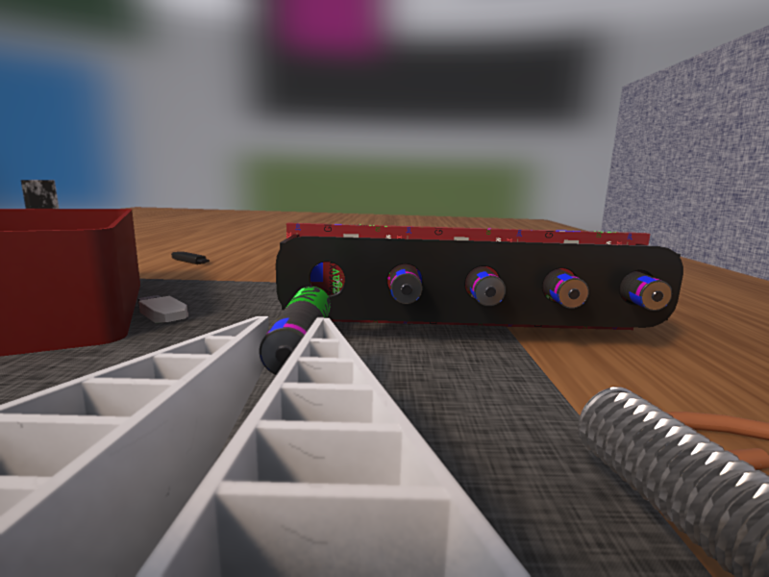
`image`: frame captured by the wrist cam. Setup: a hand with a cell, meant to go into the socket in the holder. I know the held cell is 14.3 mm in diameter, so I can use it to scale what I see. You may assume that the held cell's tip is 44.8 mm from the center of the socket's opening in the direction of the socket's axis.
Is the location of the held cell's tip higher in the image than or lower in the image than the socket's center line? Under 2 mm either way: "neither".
neither

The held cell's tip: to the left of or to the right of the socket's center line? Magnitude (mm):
0 mm
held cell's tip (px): (311, 304)
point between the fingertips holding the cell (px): (293, 337)
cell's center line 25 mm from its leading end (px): (300, 324)
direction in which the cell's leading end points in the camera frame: [-0.02, -0.23, 0.97]
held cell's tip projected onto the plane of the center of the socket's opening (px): (327, 278)
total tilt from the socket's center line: 2°
